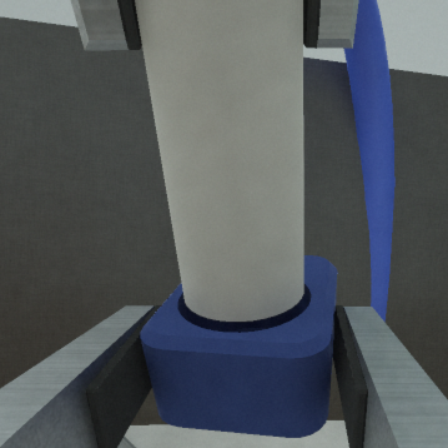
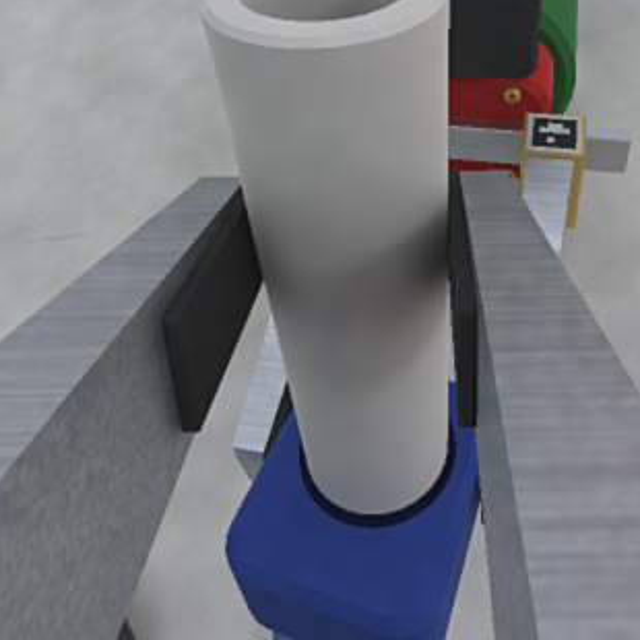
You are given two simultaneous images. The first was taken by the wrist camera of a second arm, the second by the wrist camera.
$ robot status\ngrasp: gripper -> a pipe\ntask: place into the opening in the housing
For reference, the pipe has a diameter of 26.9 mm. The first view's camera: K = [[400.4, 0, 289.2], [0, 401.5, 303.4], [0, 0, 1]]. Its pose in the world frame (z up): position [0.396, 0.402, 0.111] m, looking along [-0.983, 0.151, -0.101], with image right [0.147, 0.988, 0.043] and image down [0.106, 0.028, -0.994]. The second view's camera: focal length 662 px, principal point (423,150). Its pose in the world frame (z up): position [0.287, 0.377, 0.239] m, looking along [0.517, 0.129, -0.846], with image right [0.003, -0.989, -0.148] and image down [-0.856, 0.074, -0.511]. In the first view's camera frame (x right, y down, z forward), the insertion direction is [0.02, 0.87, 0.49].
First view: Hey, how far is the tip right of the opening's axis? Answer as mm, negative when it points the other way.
0.0
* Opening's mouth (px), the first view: (245,296)
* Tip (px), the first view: (244,290)
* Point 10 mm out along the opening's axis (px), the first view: (241,255)
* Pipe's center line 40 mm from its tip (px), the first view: (228,90)
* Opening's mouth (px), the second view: (377,445)
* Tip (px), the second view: (377,441)
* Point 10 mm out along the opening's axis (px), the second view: (374,416)
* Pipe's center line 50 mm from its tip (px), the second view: (356,256)
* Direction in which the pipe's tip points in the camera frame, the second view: [0.02, 0.80, 0.59]
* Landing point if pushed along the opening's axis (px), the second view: (377,445)
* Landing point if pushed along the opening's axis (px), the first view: (245,296)
